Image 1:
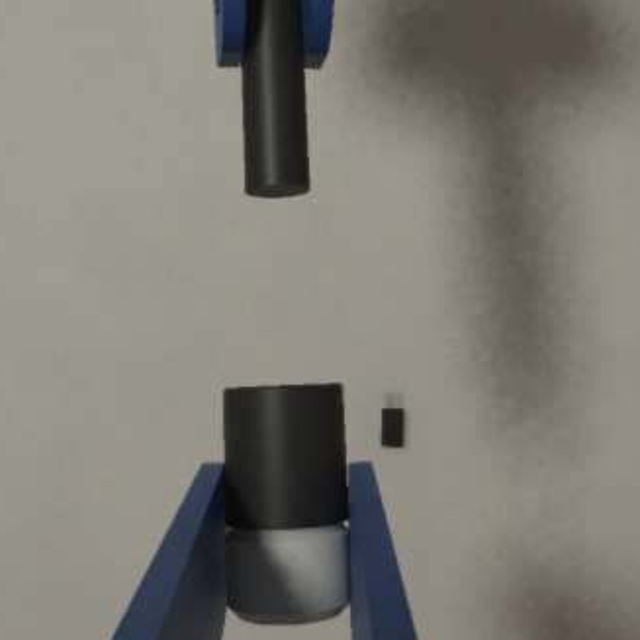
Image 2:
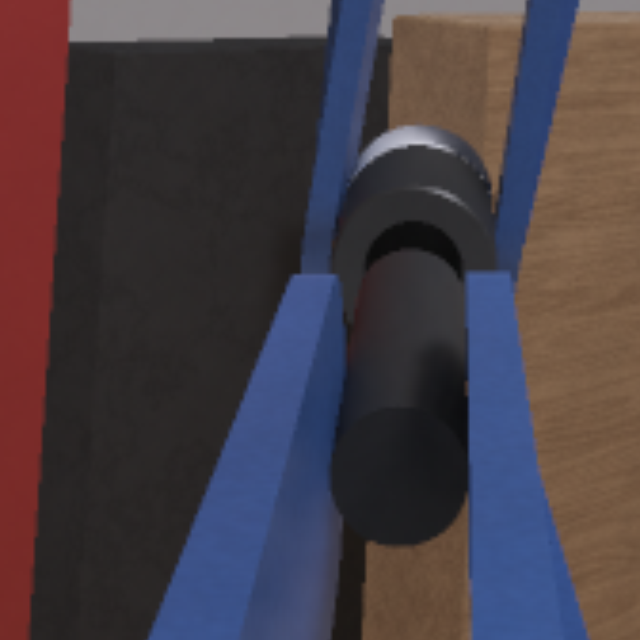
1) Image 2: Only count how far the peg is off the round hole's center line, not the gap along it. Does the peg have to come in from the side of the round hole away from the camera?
No
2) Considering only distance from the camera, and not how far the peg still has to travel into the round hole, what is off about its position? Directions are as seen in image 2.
It is too close to the camera
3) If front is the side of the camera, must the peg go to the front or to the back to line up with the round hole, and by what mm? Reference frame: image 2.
To the back, 5.6 mm.
